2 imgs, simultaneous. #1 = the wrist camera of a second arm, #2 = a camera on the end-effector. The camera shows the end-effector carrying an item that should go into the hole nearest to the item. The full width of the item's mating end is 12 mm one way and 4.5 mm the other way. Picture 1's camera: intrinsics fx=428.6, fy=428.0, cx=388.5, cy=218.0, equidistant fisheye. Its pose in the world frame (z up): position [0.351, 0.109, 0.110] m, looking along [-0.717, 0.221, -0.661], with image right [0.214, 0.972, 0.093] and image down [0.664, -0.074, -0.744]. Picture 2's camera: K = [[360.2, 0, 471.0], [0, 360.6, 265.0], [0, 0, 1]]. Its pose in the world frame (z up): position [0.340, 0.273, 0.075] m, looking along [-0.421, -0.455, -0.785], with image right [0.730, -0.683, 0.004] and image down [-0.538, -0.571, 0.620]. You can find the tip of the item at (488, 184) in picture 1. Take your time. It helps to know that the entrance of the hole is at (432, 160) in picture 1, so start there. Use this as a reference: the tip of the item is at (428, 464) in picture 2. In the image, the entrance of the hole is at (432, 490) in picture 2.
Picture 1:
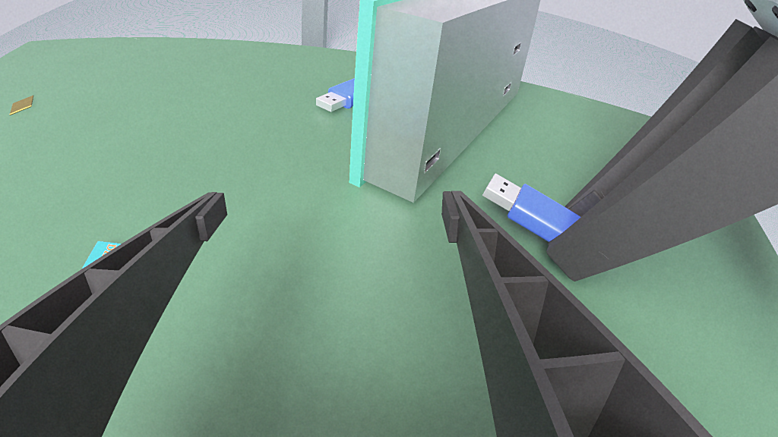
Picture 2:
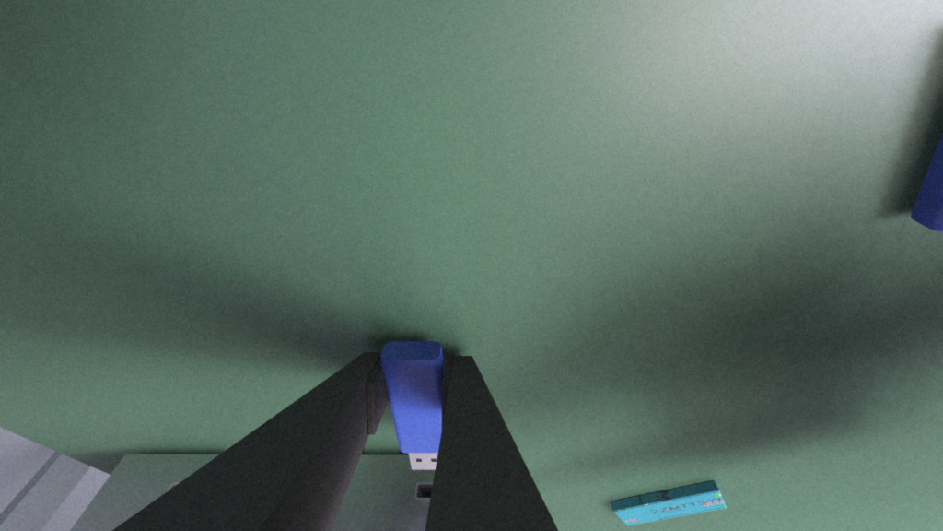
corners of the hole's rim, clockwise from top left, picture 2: (417, 484), (448, 484), (447, 497), (416, 497)

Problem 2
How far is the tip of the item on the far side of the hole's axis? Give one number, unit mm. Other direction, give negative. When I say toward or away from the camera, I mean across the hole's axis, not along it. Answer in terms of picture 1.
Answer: 0.0
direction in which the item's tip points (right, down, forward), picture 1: [-0.85, -0.50, 0.18]
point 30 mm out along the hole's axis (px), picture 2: (427, 457)
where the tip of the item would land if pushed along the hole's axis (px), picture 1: (432, 160)

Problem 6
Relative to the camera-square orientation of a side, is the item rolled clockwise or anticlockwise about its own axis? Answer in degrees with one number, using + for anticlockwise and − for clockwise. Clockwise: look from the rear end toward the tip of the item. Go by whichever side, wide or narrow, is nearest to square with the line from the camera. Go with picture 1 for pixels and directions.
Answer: 33.2

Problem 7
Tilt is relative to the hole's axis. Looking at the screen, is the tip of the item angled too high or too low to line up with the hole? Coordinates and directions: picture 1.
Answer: Too high

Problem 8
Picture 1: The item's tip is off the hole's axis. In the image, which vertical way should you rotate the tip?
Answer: Down
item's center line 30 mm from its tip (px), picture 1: (555, 223)
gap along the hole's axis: 24.7 mm

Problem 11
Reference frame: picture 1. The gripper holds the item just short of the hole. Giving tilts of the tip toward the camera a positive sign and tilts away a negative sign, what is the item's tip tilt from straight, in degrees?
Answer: +8.2°
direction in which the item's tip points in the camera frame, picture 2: [0.04, 0.88, 0.47]
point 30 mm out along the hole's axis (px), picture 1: (501, 189)
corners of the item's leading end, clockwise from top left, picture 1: (495, 172), (490, 181), (482, 195), (486, 187)
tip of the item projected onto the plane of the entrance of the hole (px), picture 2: (432, 491)
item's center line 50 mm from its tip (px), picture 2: (412, 360)

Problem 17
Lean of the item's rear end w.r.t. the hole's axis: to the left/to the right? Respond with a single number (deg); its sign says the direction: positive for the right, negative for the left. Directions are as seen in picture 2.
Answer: -0.7
